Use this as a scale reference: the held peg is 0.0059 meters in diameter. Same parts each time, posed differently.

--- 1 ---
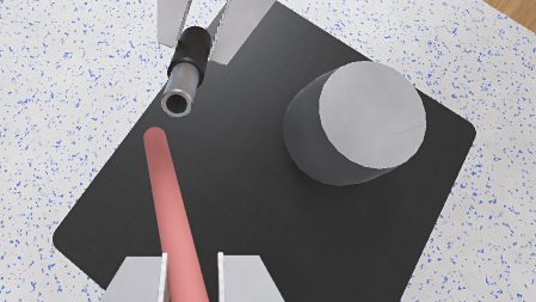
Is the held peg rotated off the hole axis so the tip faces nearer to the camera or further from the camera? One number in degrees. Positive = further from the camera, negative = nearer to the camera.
10

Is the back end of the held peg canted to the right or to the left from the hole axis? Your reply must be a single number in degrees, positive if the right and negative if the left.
15

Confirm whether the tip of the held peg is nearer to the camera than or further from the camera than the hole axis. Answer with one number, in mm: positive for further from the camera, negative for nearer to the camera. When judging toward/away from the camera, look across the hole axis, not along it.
5

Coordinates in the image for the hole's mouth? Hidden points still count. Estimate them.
(176, 104)

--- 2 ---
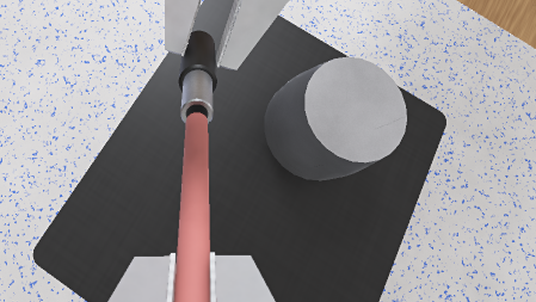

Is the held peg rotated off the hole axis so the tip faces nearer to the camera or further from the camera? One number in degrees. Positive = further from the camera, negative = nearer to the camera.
0

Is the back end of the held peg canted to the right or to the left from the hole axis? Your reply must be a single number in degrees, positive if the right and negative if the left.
0

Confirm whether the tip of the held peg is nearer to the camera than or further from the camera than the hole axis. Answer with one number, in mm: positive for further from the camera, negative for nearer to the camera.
0

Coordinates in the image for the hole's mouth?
(197, 114)

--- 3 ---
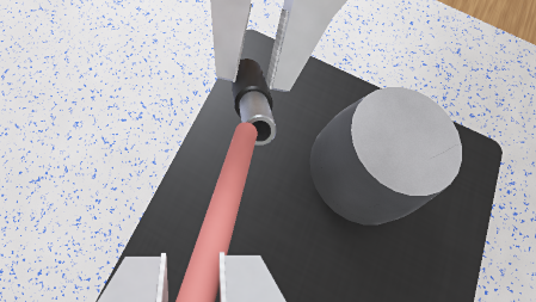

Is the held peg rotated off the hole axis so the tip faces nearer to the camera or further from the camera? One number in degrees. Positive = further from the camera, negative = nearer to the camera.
-2

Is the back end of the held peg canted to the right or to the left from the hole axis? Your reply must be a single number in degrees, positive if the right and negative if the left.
-14

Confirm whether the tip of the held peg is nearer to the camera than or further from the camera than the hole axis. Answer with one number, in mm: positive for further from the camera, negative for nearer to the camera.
-2

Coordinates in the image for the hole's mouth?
(259, 131)

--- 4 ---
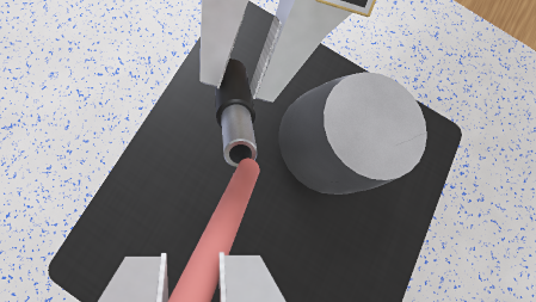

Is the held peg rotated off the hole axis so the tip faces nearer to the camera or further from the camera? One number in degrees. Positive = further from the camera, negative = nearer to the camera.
18

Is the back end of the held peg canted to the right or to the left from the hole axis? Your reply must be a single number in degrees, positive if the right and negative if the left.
-12

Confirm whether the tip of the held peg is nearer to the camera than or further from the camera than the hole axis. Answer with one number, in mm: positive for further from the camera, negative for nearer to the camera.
4

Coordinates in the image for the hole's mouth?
(240, 154)
